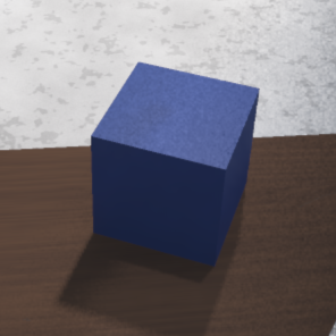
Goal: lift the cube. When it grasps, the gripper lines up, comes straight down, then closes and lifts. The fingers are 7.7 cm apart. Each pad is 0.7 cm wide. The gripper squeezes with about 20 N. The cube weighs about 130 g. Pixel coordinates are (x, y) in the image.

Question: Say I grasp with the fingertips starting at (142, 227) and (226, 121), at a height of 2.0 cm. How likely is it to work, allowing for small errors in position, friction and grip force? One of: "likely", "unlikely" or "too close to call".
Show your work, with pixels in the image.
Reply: Way in: clear.
The fingers overlap it by 3.3 cm from their tips.
Width at the pads: 5.4 cm
Once gripped, the pads press on it about 10° from head-on.
Weight: about 130 g
Center of mass: (175, 161), 0.4 cm horizontally from the middle of where it's gripped
The pads can hold that.
Answer: likely
